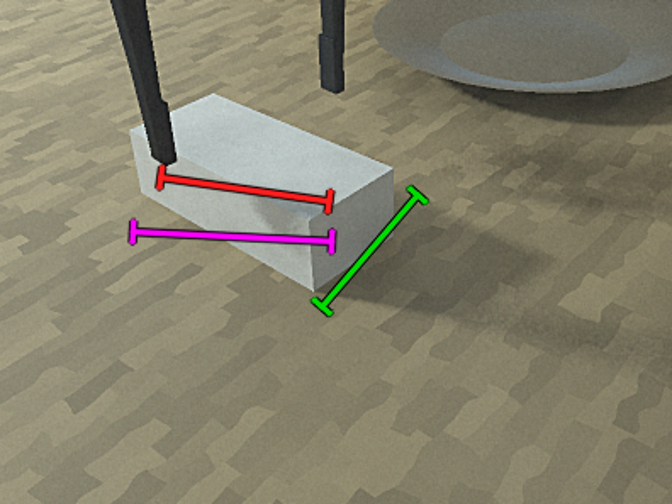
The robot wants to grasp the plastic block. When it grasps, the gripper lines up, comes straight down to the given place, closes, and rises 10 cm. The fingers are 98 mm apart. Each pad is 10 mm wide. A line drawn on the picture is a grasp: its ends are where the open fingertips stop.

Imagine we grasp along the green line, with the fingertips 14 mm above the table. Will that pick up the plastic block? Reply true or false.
false
